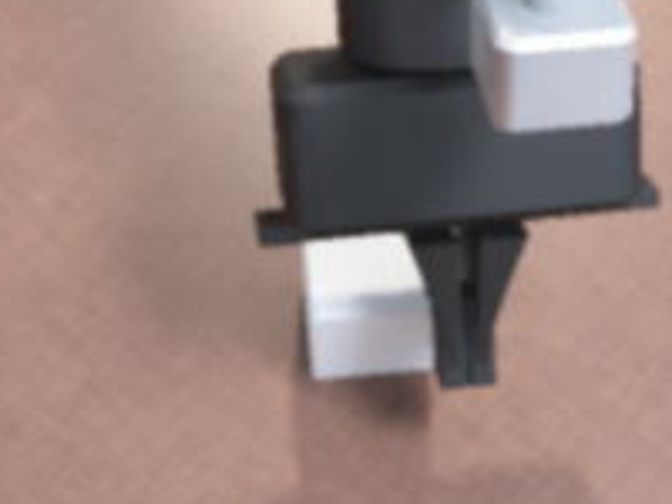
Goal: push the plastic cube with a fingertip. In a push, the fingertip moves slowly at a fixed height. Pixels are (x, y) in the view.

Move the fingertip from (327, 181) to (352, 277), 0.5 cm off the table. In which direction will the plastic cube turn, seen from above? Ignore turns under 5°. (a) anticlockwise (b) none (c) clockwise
b
